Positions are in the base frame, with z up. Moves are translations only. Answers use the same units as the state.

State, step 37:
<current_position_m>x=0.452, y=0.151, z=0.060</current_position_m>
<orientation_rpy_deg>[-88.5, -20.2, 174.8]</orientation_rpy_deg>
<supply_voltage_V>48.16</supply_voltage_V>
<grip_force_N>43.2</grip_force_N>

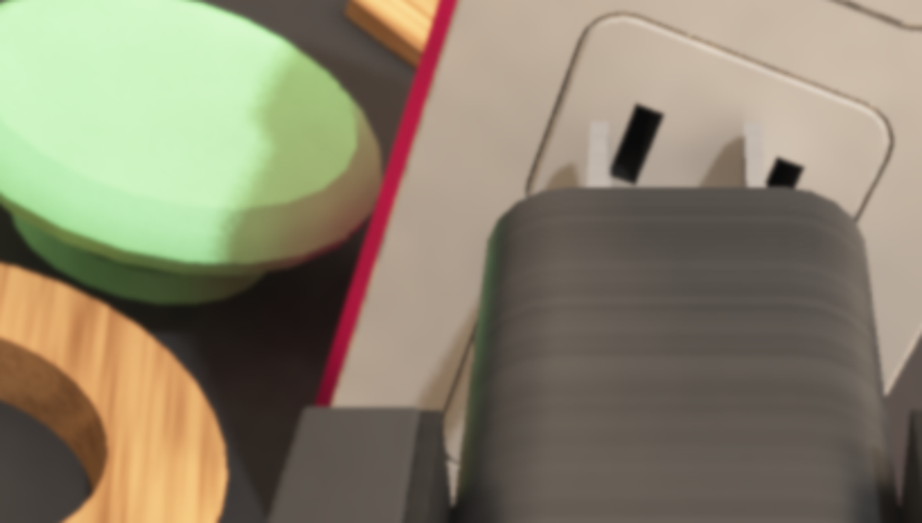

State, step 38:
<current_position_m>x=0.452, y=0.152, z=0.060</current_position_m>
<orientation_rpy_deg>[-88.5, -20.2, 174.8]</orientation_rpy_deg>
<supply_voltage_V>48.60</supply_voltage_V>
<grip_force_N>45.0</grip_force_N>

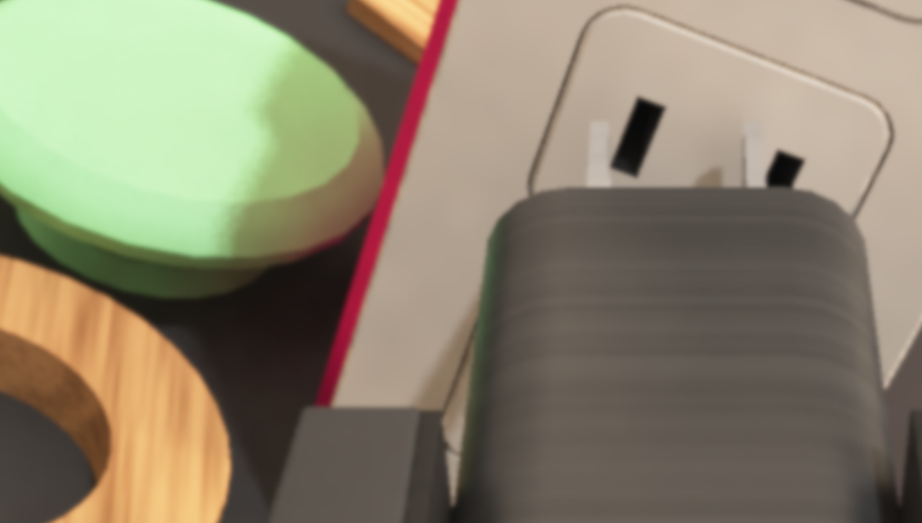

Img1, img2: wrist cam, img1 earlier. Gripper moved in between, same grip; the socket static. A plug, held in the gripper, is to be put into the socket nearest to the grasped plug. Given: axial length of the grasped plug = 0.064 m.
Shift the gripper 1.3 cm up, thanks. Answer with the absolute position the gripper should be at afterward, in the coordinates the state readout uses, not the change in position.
x=0.452, y=0.152, z=0.073
